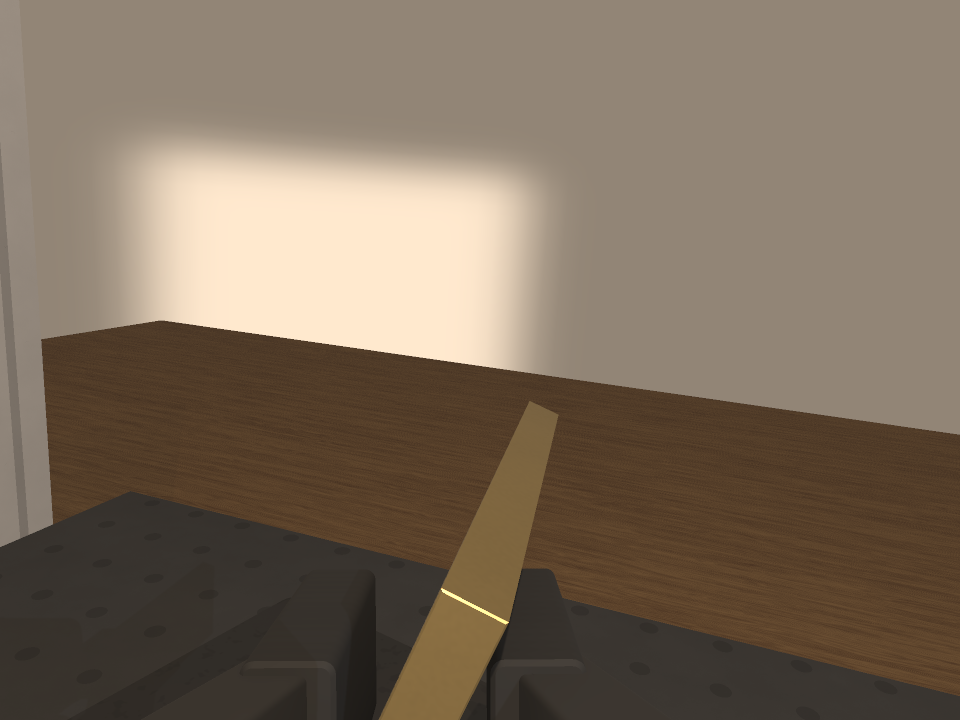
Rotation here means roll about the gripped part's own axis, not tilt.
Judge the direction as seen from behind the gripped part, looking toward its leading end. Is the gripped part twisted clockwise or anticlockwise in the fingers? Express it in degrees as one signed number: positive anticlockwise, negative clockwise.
-24

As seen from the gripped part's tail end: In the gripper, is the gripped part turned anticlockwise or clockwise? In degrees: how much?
clockwise, 24°
